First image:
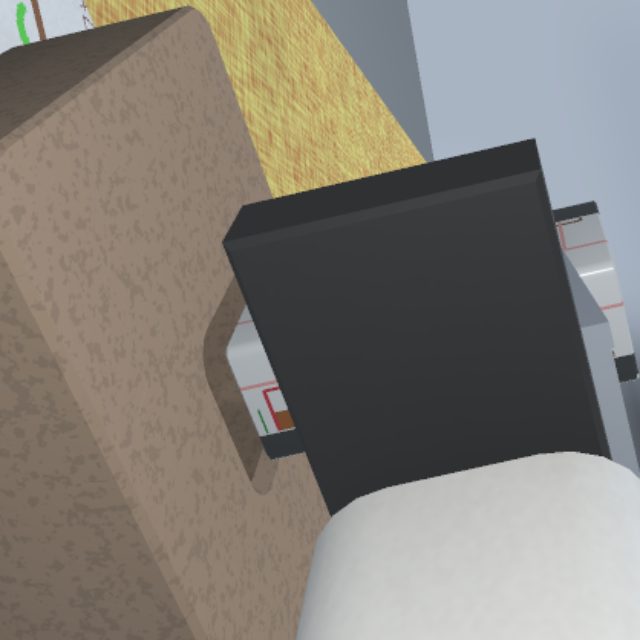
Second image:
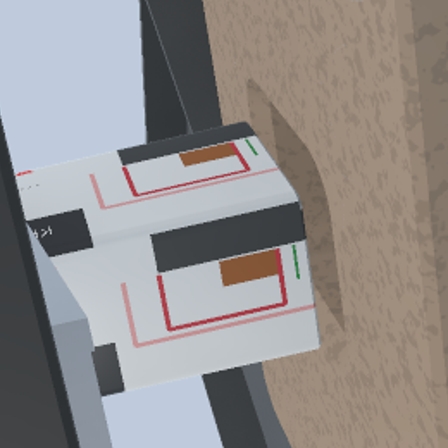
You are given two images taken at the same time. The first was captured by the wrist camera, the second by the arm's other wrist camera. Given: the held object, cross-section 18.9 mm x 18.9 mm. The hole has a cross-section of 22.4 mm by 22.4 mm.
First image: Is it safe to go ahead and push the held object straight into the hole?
Yes. It's lined up and straight, so slide it straight in.
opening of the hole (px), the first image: (255, 370)
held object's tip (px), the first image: (263, 364)
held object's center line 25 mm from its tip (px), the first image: (433, 326)
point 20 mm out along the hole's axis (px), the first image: (390, 340)
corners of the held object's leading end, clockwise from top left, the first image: (258, 273), (297, 374), (269, 465), (222, 352)
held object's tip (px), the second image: (282, 229)
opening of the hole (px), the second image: (294, 218)
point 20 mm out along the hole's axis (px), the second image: (114, 259)
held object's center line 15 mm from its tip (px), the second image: (147, 259)
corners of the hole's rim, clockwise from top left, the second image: (249, 86), (319, 178), (344, 367), (274, 251)
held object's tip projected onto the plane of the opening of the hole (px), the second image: (295, 226)
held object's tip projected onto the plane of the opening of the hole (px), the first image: (253, 367)
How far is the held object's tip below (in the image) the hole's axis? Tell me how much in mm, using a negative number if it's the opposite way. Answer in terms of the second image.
0.8
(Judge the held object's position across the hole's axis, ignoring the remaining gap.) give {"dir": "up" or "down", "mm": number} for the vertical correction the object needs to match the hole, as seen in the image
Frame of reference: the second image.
{"dir": "up", "mm": 0.8}
